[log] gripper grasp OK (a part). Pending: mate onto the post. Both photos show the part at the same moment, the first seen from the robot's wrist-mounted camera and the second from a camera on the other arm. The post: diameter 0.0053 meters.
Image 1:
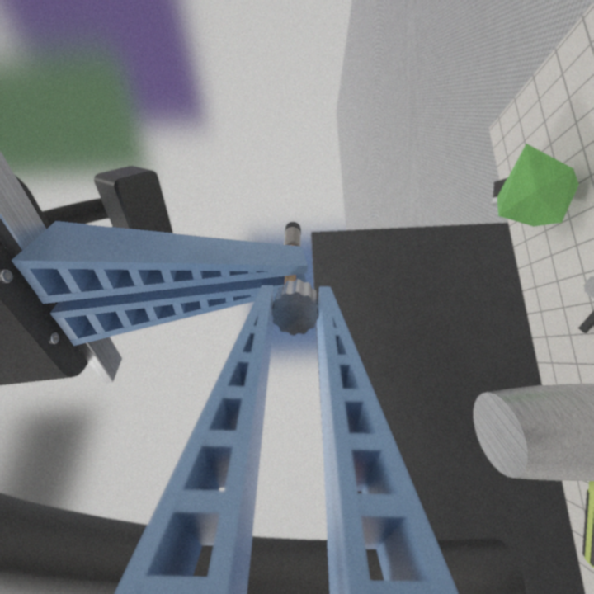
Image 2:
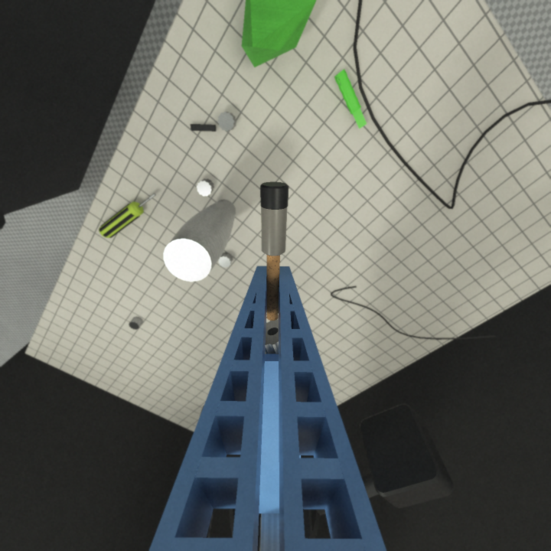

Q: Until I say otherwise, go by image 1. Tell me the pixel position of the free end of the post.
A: (290, 284)
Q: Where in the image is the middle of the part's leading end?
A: (296, 299)
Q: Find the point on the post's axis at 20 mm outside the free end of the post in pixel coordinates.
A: (288, 313)
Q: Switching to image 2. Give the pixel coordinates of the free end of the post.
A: (272, 317)
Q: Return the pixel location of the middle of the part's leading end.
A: (272, 331)
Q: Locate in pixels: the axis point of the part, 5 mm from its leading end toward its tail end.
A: (275, 339)
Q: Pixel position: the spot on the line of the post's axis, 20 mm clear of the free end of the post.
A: (271, 349)
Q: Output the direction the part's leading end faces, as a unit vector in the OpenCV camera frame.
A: [-0.28, -0.86, -0.43]
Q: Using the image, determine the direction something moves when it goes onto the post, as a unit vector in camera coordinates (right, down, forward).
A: [0.02, -0.87, -0.49]
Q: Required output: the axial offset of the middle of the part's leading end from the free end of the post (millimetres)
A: 11.3
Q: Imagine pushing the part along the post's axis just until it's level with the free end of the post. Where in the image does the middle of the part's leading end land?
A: (273, 312)
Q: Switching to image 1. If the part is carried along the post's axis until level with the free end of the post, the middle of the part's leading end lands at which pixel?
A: (297, 284)
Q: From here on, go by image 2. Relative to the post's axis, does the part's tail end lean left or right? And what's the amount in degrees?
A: 17 deg right
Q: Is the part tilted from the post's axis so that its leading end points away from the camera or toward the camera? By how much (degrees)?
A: 2 deg away
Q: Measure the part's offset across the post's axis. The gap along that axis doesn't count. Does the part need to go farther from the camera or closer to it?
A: Closer to the camera, by 3.2 mm.
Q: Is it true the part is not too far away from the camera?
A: No
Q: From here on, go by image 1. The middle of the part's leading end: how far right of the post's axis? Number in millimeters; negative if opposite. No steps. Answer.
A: 3.2
